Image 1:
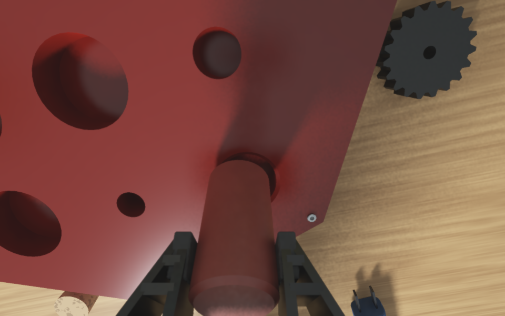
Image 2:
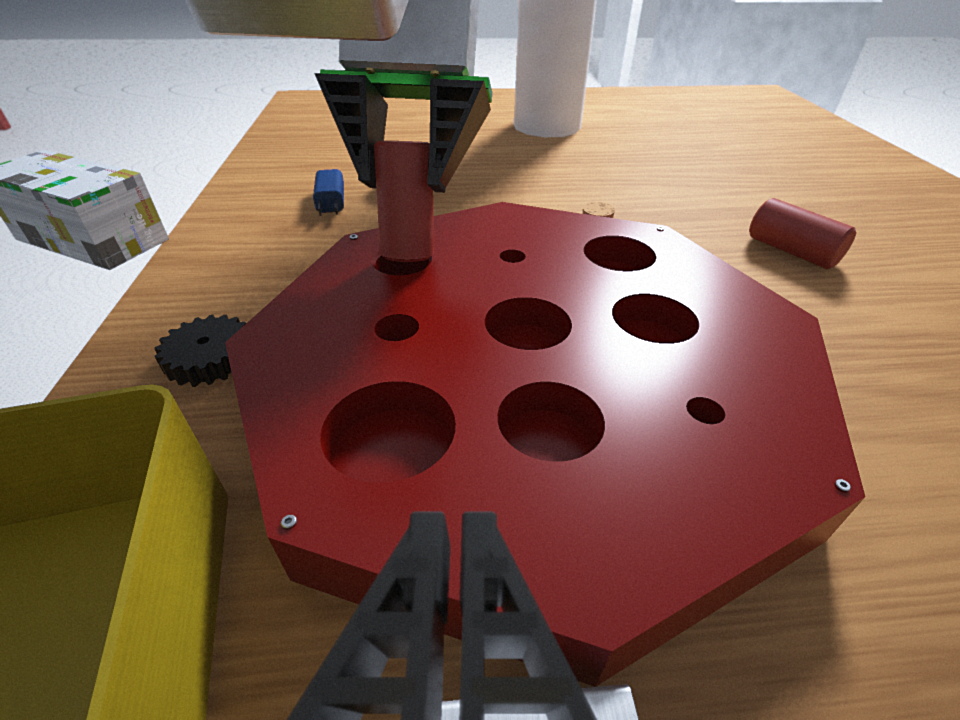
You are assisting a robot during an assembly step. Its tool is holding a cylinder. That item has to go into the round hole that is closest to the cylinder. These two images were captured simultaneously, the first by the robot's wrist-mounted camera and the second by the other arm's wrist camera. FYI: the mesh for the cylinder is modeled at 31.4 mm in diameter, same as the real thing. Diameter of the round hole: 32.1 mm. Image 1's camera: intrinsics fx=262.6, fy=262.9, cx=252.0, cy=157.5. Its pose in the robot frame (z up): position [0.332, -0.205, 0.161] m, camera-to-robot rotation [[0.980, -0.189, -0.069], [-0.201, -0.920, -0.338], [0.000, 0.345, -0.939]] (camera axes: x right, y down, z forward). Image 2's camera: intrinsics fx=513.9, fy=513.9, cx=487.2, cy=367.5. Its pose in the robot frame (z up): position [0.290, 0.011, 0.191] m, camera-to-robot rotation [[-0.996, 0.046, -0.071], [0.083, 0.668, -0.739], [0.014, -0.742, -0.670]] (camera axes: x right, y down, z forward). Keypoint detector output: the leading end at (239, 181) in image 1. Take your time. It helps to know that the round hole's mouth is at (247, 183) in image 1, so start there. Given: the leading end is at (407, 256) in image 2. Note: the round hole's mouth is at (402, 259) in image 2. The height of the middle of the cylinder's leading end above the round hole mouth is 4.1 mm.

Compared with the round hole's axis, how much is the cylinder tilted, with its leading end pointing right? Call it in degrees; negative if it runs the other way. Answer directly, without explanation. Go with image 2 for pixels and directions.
-4

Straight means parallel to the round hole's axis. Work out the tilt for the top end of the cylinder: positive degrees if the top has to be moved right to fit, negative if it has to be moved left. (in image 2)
-4°

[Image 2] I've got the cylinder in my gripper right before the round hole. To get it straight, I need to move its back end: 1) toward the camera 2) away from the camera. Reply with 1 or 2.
1

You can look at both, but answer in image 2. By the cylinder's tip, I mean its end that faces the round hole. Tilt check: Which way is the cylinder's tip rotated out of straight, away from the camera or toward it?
The tip is rotated 16° toward the camera.

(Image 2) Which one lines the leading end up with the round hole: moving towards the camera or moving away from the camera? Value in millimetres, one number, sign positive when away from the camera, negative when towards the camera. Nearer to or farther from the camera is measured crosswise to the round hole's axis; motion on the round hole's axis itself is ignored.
4.2

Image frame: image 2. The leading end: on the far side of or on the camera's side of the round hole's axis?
camera's side
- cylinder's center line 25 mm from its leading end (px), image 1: (237, 218)
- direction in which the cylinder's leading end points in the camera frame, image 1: [-0.01, -0.60, 0.80]
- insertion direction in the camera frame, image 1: [0.00, -0.34, 0.94]
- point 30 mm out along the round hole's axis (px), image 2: (396, 212)
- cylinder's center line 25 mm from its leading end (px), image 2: (405, 212)
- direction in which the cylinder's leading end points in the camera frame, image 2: [-0.03, 0.90, 0.42]
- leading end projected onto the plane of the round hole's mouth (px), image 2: (407, 262)
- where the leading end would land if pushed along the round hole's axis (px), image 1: (239, 178)
